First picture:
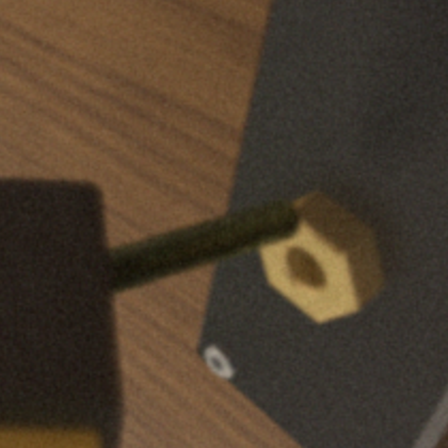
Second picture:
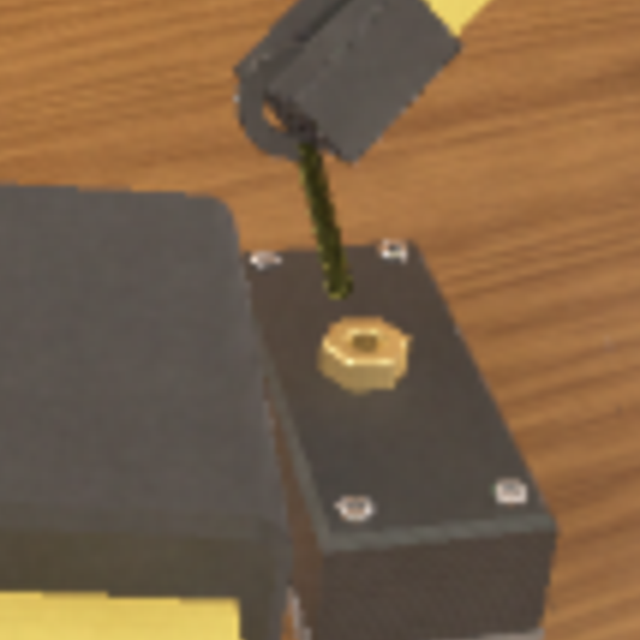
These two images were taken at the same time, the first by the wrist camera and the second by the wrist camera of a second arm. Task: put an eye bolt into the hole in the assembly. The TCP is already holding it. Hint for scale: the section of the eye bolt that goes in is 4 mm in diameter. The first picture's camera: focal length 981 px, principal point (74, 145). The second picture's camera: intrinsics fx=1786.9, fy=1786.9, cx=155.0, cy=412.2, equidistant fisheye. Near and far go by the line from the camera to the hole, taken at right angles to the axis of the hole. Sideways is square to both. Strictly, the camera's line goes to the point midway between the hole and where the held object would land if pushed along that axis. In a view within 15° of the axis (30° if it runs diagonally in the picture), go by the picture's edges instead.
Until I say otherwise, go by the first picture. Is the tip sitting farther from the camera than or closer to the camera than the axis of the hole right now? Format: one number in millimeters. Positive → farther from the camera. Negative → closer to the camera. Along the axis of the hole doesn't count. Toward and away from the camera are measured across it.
-7
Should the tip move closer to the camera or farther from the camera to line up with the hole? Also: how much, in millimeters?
farther, 7 mm
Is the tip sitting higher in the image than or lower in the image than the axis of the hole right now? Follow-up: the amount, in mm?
higher, 5 mm
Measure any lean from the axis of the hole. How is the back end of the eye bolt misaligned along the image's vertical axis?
Tilted up
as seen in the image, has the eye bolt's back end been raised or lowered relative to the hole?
it's been raised.
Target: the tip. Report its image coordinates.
(287, 218)
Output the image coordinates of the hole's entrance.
(302, 270)
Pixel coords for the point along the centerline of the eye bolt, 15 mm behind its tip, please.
(155, 258)
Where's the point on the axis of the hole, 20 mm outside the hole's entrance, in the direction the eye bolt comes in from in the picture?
(162, 386)
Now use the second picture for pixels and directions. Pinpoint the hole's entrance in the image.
(365, 340)
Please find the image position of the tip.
(341, 293)
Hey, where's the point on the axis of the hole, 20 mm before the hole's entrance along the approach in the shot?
(374, 220)
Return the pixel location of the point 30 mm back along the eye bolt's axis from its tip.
(296, 105)
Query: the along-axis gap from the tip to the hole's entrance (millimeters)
3 mm
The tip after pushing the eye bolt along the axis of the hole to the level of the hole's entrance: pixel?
(340, 308)
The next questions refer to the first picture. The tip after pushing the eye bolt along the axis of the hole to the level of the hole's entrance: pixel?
(305, 204)
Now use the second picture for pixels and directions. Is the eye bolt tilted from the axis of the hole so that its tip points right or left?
right
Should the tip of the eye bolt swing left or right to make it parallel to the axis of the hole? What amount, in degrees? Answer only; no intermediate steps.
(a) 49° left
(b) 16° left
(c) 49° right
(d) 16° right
b
